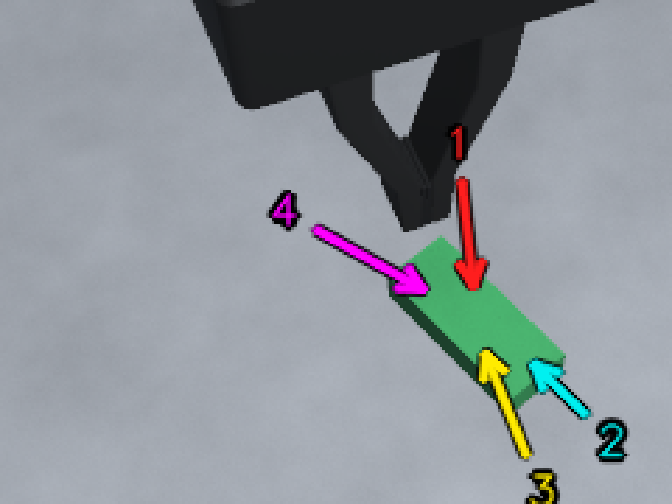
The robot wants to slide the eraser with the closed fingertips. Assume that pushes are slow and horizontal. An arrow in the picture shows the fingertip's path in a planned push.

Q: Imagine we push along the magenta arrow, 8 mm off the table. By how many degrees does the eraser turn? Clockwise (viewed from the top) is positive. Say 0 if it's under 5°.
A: 0
